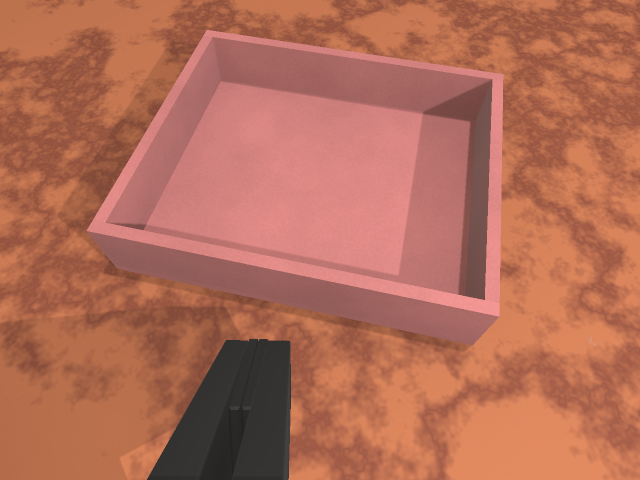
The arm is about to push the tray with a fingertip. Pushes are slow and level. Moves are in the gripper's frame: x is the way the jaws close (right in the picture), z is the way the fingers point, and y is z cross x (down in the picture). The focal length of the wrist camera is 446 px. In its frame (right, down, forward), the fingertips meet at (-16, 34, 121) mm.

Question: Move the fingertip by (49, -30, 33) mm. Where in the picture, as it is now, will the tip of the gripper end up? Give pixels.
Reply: (420, 230)

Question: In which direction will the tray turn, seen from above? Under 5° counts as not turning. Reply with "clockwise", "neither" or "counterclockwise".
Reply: counterclockwise
